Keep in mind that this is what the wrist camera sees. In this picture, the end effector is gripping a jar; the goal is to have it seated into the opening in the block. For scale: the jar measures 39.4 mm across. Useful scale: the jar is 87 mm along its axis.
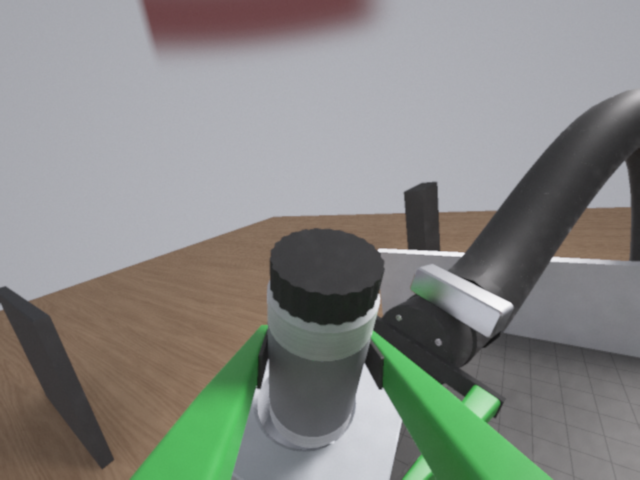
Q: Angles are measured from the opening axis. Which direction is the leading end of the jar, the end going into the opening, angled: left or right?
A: left
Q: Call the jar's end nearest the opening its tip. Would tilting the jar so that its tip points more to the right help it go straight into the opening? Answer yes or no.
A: yes
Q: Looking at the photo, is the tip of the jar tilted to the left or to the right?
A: To the left.
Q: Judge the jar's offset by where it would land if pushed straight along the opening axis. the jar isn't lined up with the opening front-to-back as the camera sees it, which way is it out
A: forward, toward the camera
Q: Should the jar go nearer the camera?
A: No
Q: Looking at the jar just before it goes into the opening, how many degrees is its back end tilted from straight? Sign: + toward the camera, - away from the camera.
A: +6°
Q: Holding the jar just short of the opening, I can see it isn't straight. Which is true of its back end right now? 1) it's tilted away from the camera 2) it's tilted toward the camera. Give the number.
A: 2
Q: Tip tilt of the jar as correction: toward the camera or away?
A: As correction, the tip should be tilted 6° toward the camera.
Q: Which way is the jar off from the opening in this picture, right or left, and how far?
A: Right, 2.8 mm
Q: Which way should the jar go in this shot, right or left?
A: It should go left.
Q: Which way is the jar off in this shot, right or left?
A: It's off to the right.
